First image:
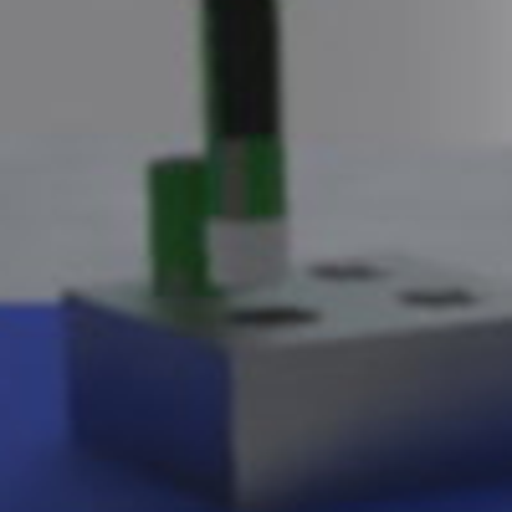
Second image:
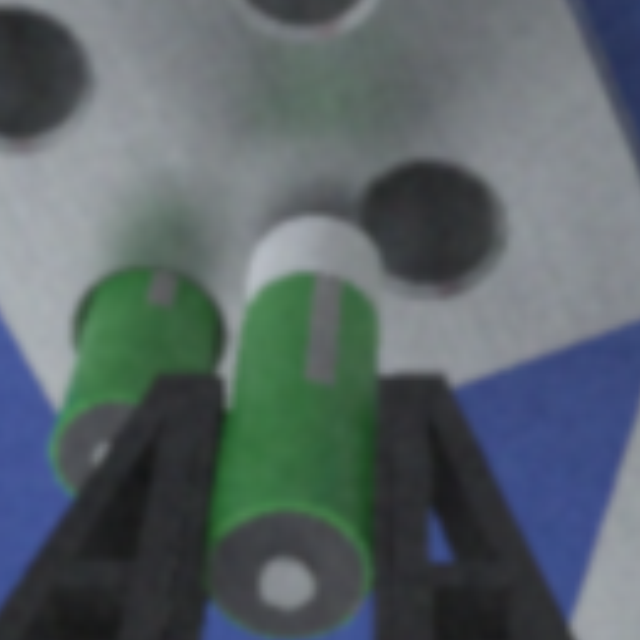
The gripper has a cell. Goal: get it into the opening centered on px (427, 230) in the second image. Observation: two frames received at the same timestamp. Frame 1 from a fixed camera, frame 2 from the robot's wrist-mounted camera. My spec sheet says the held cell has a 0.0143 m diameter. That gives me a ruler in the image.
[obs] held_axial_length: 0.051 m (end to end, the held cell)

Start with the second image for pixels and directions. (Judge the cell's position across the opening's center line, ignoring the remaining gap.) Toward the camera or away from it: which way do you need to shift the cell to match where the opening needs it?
Toward
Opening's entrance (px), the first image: (272,317)
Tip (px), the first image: (250,282)
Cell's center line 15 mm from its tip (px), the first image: (247,197)
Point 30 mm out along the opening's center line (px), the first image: (268,142)
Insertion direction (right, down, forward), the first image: [0.03, 0.96, 0.29]
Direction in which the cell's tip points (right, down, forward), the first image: [0.03, 0.96, 0.29]
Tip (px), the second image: (316,273)
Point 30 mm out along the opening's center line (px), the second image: (432,380)
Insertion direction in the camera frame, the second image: [0.00, -0.35, 0.94]
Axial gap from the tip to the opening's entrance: 4 mm
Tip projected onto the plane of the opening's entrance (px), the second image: (318,255)
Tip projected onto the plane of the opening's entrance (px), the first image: (251,305)
